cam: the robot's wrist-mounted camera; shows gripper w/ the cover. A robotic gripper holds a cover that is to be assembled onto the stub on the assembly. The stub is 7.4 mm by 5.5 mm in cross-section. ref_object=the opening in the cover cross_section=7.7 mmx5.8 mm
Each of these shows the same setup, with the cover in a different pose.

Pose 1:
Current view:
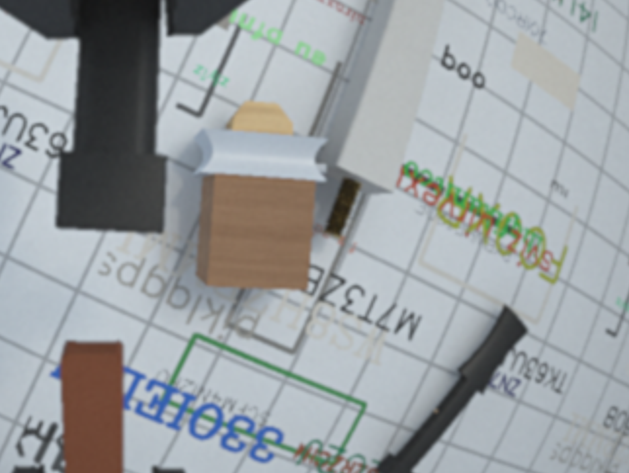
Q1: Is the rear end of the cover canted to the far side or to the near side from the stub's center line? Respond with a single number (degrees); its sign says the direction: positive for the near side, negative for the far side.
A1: -11
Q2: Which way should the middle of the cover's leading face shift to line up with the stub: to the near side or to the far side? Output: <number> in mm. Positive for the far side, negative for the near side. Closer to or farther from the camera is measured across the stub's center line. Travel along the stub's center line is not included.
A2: -5.8
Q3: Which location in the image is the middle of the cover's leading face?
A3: (110, 231)
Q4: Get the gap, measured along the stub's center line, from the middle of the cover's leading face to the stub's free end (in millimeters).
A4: 12.8 mm

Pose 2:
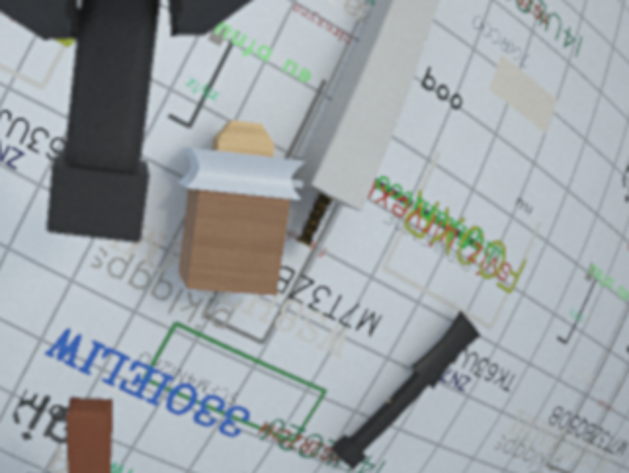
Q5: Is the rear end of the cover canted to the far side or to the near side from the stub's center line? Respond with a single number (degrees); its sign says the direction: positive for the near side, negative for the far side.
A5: 0
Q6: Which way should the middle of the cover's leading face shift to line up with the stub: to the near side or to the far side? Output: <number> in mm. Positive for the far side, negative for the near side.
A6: 2.1
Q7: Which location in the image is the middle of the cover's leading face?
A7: (94, 226)
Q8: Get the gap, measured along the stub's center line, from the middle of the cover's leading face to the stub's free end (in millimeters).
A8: 31.1 mm

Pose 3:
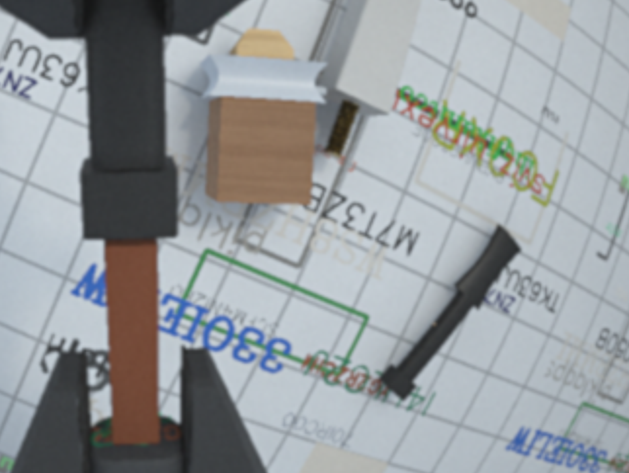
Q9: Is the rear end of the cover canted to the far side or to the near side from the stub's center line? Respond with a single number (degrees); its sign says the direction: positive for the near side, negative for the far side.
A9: 0
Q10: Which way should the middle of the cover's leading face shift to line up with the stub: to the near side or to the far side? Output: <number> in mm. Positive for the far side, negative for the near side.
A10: 0.0
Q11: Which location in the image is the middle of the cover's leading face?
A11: (130, 227)
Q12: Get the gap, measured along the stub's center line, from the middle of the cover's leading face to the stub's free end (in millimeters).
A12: 0.9 mm

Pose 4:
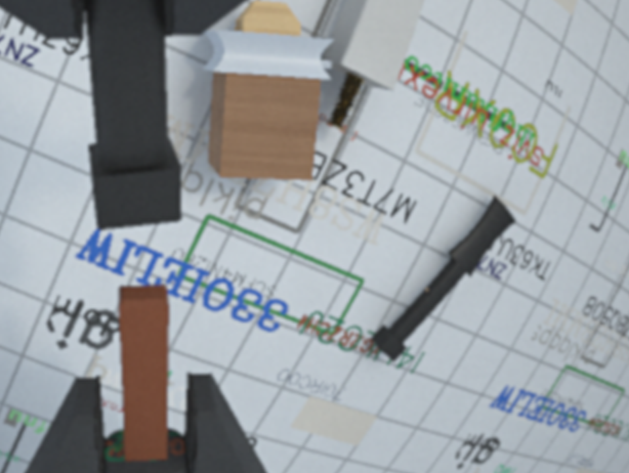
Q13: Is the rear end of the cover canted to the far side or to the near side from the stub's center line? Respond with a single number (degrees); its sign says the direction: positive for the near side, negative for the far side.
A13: 8
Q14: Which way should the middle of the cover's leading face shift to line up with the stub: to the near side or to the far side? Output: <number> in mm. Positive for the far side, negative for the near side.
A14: -8.4
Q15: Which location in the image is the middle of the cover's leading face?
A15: (135, 207)
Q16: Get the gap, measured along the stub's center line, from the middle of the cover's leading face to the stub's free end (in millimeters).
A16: 9.8 mm

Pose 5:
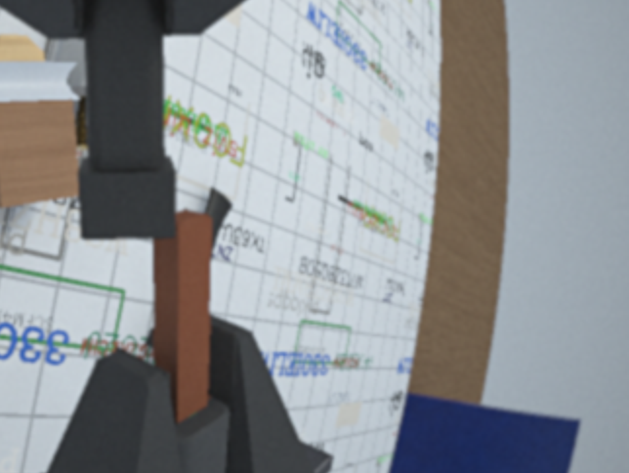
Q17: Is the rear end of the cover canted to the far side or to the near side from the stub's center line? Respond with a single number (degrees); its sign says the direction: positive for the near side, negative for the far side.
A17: 0
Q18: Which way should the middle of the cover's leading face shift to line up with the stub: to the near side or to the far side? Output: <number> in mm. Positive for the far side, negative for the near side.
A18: 6.1
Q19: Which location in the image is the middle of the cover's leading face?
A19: (127, 227)
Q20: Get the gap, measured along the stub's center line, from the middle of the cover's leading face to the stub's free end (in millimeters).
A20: 0.2 mm

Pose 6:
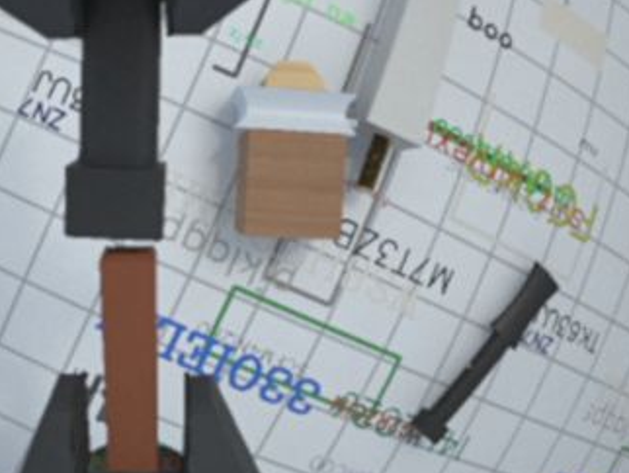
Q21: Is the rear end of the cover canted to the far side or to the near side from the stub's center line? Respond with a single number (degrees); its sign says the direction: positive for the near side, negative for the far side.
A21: -1
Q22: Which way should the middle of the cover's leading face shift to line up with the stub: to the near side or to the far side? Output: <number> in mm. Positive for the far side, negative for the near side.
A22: -0.4
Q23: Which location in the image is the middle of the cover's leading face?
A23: (116, 231)
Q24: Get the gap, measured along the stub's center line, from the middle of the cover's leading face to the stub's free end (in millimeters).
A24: 2.5 mm

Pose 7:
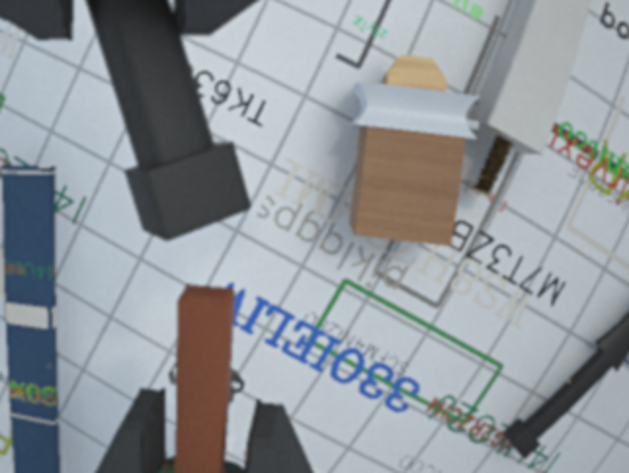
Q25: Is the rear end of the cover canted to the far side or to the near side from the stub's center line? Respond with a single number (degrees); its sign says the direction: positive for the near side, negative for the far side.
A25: -4
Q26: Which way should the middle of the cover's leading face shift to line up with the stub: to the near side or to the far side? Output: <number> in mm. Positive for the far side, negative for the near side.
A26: 0.8
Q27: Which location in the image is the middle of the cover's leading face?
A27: (195, 220)
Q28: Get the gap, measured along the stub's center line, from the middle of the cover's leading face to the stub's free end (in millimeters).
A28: 10.6 mm

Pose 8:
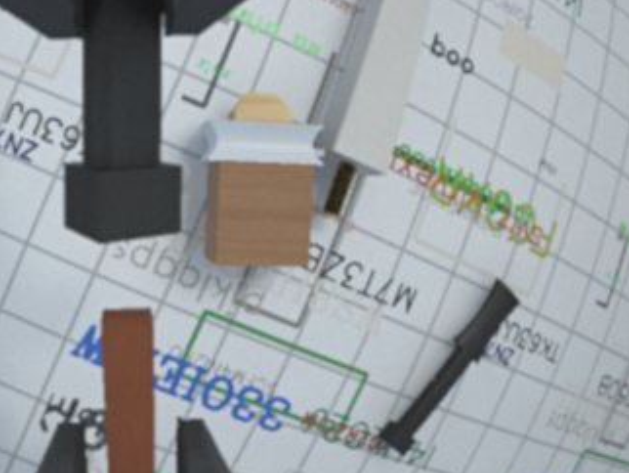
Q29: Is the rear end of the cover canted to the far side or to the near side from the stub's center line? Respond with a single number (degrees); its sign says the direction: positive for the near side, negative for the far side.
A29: 0
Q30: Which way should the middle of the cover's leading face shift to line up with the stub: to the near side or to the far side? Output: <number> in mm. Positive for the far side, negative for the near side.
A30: 2.1
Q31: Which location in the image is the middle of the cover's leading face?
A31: (121, 230)
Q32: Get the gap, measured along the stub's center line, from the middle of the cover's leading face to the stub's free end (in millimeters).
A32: 12.6 mm
